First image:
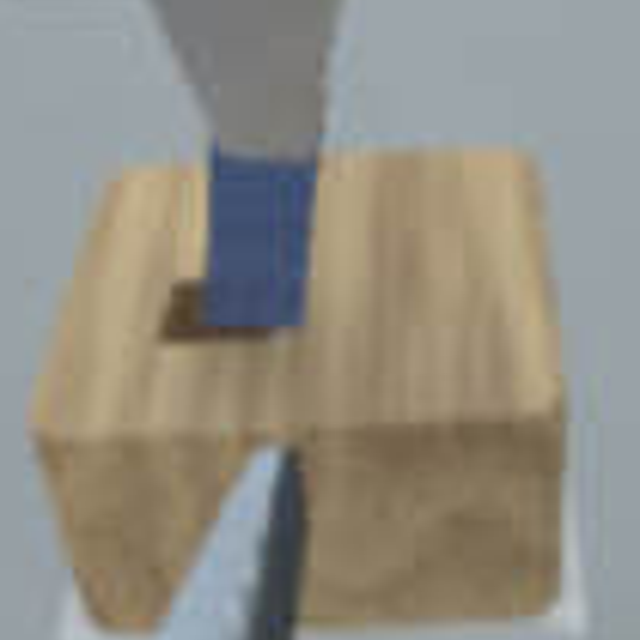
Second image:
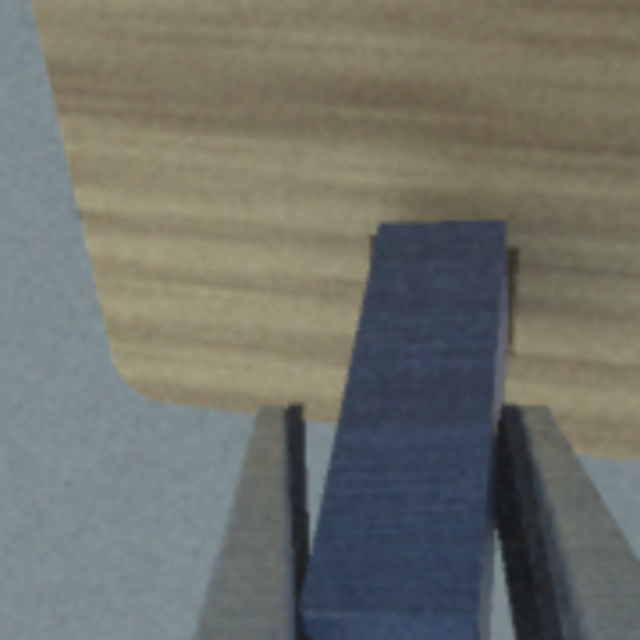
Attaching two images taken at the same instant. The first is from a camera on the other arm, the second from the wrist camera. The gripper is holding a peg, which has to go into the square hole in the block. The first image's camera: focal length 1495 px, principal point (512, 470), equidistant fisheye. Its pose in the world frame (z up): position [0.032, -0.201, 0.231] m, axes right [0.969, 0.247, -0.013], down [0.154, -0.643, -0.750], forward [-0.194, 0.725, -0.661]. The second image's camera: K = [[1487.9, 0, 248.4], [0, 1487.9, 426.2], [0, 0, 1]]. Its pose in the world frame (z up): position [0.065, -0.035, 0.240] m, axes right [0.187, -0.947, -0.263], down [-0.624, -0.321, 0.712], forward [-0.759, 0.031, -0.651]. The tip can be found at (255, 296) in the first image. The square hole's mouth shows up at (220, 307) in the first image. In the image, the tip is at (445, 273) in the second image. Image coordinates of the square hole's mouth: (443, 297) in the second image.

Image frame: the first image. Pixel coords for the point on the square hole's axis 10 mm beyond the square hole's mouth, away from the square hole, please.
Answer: (211, 247)
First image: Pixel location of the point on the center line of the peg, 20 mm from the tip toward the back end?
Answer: (261, 182)
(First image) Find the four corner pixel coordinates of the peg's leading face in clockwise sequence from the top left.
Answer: (211, 265), (301, 268), (301, 328), (207, 325)
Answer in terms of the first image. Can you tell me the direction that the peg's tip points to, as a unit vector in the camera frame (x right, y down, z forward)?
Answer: [-0.16, 0.67, 0.72]
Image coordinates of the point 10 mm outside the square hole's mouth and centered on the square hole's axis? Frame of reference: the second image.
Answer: (427, 356)
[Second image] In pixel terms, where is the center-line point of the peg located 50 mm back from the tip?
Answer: (405, 579)
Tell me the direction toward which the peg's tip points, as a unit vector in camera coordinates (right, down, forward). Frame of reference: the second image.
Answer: [0.17, -0.60, 0.78]
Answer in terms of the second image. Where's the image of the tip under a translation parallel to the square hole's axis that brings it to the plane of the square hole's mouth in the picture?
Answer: (448, 262)
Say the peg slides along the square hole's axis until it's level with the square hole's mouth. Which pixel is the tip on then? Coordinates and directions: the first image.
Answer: (256, 307)
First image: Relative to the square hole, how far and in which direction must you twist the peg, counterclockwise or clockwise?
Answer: Twist it 3.5° clockwise.
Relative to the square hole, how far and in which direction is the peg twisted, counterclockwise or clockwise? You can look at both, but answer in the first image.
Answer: It's twisted 3.5° counterclockwise.
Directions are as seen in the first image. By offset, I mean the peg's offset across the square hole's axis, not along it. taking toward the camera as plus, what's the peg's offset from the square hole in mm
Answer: +1.5 mm
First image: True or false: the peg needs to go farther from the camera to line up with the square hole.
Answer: True
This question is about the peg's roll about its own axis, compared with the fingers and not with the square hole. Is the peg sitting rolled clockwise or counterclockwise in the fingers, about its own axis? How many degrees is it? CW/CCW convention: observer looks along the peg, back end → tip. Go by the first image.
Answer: counterclockwise, 7.2°
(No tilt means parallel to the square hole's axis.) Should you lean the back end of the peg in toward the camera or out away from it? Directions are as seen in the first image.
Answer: away
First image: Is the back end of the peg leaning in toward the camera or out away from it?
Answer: toward
